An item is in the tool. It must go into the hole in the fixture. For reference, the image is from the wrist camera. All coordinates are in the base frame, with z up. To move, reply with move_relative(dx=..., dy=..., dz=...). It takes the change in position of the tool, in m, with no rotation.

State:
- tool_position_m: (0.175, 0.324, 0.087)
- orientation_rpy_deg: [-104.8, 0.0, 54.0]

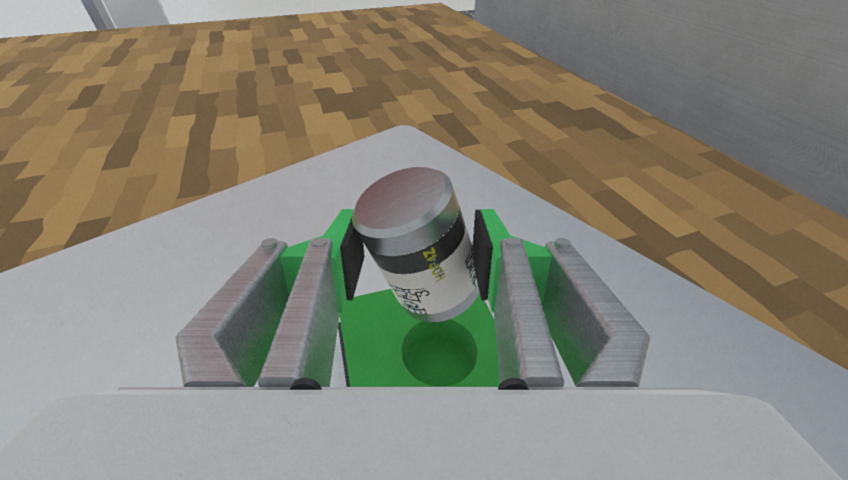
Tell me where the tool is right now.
(0.175, 0.324, 0.087)

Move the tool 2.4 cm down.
move_relative(dx=0.000, dy=0.000, dz=-0.024)

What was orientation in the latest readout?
[-104.8, 0.0, 54.0]

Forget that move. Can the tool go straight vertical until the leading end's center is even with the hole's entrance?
move_relative(dx=0.000, dy=0.000, dz=-0.042)
